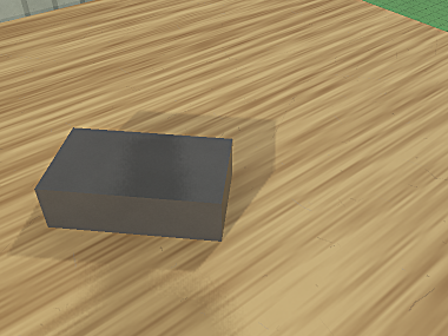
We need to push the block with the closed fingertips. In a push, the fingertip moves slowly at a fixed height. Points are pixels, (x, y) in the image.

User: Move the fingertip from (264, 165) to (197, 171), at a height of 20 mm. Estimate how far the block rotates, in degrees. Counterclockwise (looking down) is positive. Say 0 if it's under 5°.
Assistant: 0
